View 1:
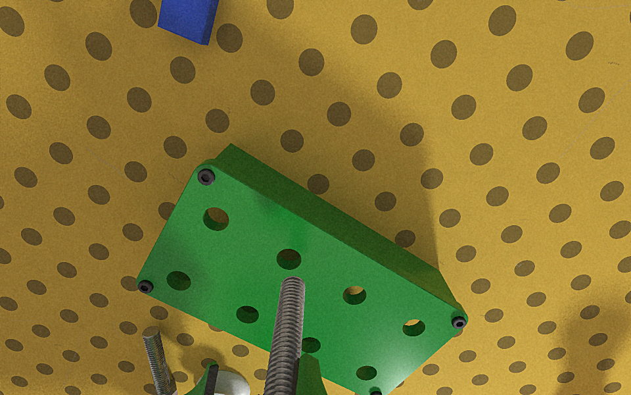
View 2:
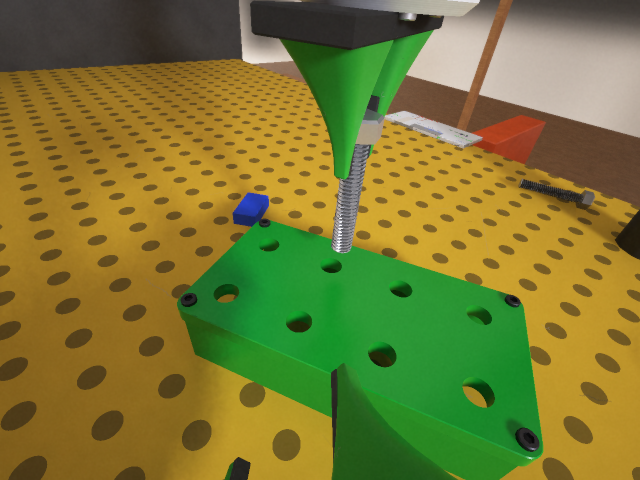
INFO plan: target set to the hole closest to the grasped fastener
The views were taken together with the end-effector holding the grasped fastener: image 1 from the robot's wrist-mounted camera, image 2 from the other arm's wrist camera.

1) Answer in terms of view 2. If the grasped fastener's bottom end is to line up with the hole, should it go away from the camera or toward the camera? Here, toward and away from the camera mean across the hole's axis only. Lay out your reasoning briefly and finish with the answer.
View 2: leading end at (341, 247), hole at (331, 265)
View 1: leading end at (293, 284), hole at (288, 259)
Let g be the gap along the axis, d the offset away from view 2's camera, and s the offset to the right in view 2
s ≈ 3.7 mm
In view 2 it looks 9.3 mm out along the axis: 0.73 g + 0.68 d - 0.01 s = 9.3
In view 1 it looks 9.8 mm out along the axis: 0.57 g - 0.81 d + 0.14 s = 9.8
Solving: g = 14.2 mm, d = -1.5 mm
Final answer: away
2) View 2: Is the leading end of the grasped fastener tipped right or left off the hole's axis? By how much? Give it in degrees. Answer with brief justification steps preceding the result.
Leading end at (341, 247)
50 mm back along its center line: (356, 147)
If it were straight, that would be at (356, 147)
The difference has a component of 0.0 px left
At about 2.61 px/mm, that's 0.0 / 2.61 = 0.0 mm
Its rear end leans asin(0.0 / 50) = 0° that way
Final answer: 0°
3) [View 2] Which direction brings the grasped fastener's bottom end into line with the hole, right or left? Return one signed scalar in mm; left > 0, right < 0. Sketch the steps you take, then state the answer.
Leading end at (341, 247), hole at (331, 265)
Gap along the axis ≈ 14.1 mm
Pushed straight in, it lands at (337, 268)
Its miss has a component of 7.2 px right
Scale that way ≈ 1.96 px/mm
Offset = 7.2 / 1.96 = 3.7 mm
Final answer: 3.7
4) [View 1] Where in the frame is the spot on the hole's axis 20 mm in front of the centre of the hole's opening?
(284, 289)
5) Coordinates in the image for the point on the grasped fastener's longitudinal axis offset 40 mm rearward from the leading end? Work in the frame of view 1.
(283, 373)
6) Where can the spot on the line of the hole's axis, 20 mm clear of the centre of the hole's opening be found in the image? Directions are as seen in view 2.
(335, 234)
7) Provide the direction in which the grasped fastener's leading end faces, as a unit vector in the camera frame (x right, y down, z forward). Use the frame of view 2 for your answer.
[-0.08, 0.78, 0.62]
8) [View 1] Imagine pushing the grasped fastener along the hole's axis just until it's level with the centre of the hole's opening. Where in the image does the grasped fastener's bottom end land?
(295, 264)
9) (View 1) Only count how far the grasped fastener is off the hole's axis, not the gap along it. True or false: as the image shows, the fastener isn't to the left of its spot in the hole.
True
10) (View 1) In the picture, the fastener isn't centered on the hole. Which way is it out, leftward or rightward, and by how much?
Rightward, 3.3 mm
